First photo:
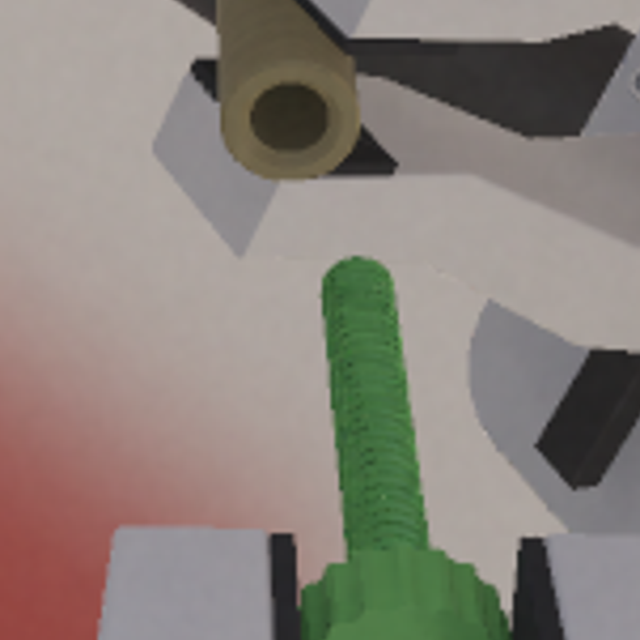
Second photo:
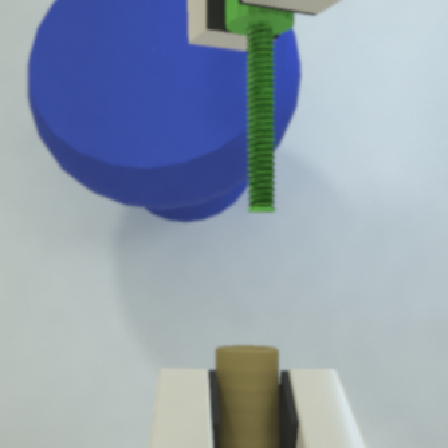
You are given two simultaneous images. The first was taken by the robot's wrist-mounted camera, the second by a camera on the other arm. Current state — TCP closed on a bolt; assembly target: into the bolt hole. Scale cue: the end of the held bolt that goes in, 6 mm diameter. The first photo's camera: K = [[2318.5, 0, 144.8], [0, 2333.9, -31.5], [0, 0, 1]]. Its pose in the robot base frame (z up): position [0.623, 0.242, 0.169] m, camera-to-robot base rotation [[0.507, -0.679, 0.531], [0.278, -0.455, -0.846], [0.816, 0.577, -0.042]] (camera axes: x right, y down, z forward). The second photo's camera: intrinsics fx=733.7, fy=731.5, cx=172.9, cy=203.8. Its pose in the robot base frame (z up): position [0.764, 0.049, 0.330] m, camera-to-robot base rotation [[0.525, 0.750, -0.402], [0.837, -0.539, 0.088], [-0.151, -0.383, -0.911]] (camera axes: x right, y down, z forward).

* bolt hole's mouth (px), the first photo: (290, 123)
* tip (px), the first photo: (356, 285)
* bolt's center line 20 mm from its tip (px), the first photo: (375, 442)
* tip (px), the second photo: (261, 211)
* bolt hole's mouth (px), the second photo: (246, 347)
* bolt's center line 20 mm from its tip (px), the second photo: (260, 116)
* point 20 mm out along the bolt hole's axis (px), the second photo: (246, 250)
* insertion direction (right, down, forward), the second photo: [0.00, 0.99, -0.11]
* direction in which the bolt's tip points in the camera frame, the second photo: [0.00, 0.99, -0.11]
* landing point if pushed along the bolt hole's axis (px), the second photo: (262, 349)
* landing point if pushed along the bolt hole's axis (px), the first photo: (336, 110)
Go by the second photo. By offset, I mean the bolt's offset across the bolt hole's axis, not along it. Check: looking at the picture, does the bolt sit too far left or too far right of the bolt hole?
Too far right
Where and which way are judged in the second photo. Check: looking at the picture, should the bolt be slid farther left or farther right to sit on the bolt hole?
Farther left
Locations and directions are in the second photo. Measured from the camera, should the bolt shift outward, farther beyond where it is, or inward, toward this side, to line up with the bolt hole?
Outward
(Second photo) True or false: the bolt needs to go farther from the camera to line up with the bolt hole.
True
